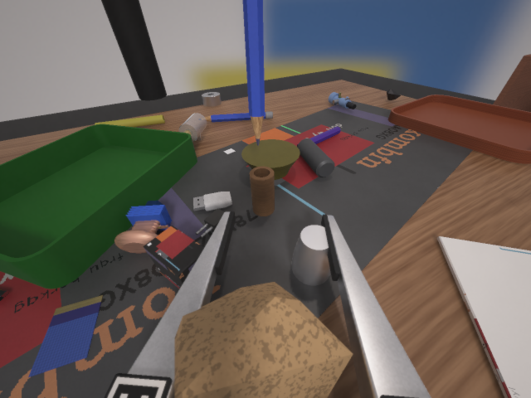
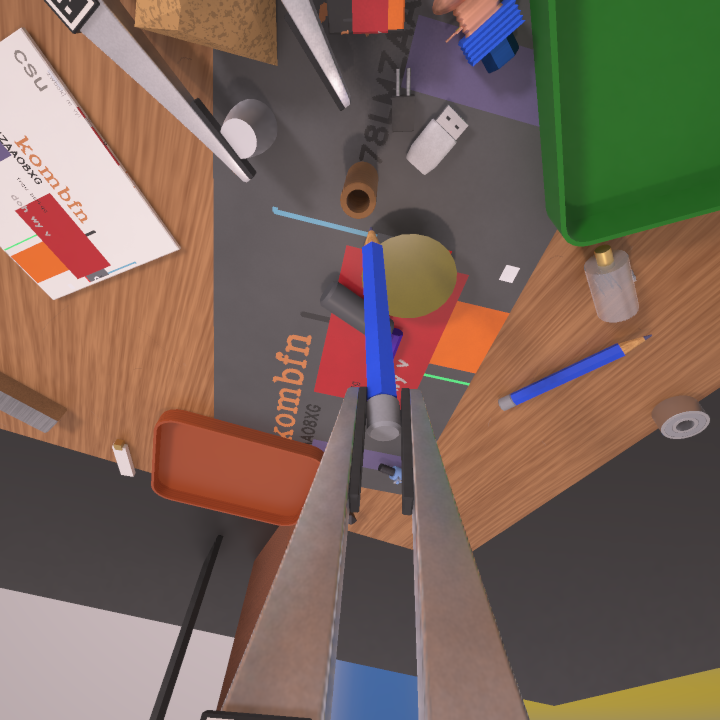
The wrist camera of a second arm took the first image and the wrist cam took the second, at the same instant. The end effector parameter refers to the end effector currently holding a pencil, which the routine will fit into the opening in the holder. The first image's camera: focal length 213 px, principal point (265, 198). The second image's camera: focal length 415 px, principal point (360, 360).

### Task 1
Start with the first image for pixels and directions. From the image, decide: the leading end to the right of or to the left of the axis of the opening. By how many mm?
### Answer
2 mm left
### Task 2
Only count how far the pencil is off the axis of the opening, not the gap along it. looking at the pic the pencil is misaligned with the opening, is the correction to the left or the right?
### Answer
to the right
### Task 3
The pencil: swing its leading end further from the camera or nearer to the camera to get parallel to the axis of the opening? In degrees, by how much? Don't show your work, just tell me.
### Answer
9° further
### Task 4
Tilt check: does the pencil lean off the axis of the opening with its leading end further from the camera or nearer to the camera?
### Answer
Nearer
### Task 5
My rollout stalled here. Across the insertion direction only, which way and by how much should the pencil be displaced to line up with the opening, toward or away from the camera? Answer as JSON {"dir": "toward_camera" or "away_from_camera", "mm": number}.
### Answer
{"dir": "toward_camera", "mm": 10}
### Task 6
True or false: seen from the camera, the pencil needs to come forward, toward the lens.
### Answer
True
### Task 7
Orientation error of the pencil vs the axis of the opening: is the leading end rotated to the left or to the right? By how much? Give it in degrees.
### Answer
1° left
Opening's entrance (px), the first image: (261, 172)
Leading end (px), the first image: (258, 145)
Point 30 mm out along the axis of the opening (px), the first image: (259, 132)
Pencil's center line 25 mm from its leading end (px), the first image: (256, 107)
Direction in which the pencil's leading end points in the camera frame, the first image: [0.02, 0.85, 0.53]
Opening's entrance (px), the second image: (358, 201)
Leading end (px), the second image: (371, 227)
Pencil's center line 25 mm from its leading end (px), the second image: (373, 258)
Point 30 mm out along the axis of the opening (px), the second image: (353, 225)
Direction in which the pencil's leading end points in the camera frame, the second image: [-0.02, -0.74, 0.67]
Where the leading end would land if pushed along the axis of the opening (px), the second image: (372, 214)
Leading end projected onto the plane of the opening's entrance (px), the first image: (259, 165)
